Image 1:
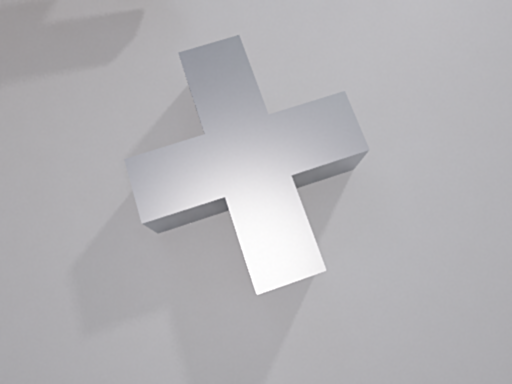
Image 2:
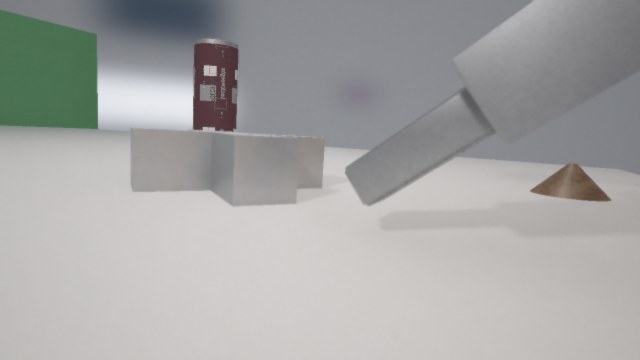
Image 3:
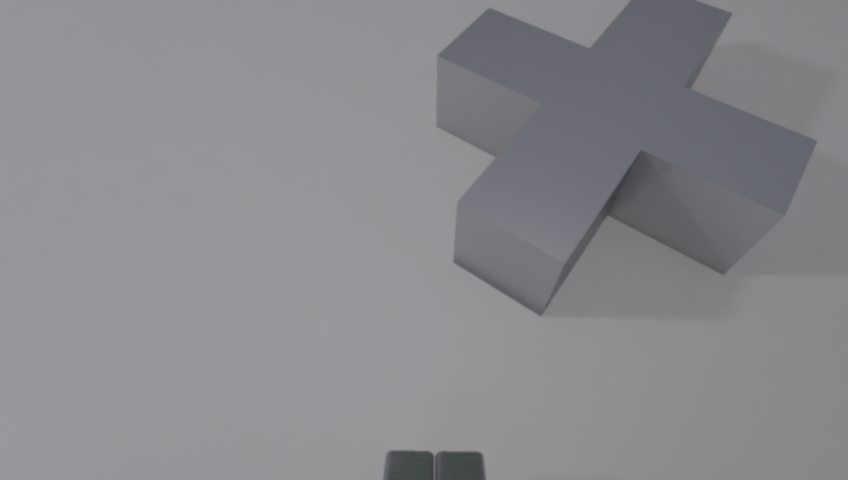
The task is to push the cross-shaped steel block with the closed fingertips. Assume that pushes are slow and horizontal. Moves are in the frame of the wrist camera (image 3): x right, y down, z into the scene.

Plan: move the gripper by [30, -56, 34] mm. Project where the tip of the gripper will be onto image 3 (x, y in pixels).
[539, 212]

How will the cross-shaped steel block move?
It slides along with almost no turn.

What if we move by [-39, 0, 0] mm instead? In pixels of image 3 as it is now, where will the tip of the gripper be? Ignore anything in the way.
[244, 473]
